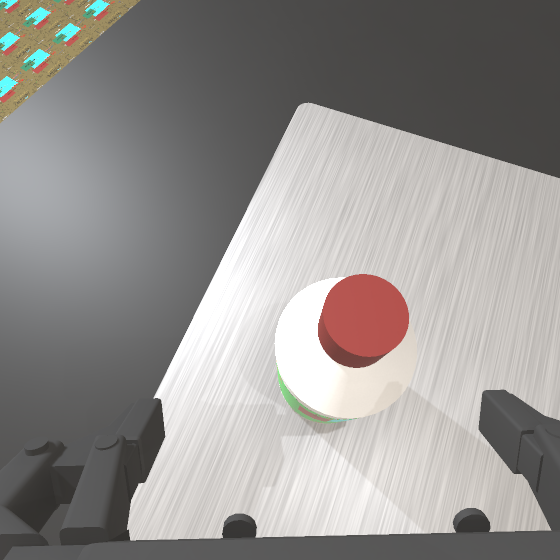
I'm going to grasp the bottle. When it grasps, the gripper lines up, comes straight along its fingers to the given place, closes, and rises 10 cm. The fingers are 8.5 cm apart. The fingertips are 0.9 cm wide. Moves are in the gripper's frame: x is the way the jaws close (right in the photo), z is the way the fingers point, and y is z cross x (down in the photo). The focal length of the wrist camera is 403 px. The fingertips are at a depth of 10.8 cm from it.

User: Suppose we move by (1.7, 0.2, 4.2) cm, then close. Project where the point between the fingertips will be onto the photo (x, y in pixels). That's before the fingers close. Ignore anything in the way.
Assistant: (355, 353)

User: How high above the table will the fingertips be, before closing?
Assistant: 13.4 cm

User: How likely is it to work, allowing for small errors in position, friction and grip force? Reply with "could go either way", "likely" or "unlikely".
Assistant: likely
